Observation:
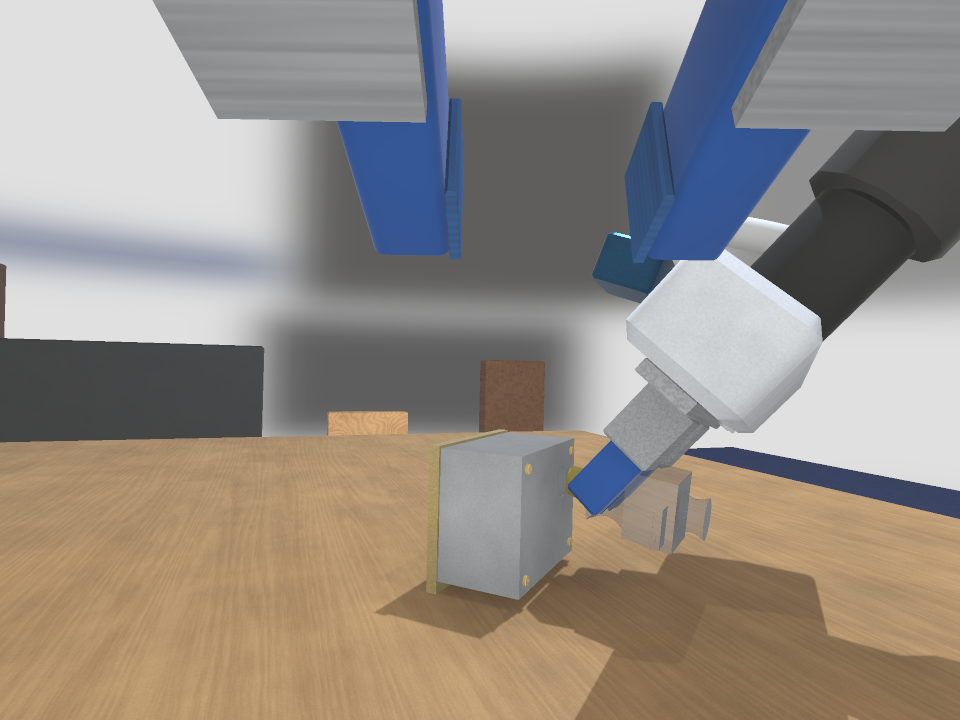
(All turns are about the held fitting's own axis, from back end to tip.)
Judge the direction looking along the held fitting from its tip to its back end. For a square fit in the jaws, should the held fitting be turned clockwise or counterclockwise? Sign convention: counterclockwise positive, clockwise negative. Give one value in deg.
+17
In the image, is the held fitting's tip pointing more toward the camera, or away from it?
Away
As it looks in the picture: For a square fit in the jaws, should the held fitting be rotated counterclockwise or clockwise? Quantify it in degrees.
Clockwise, 17°
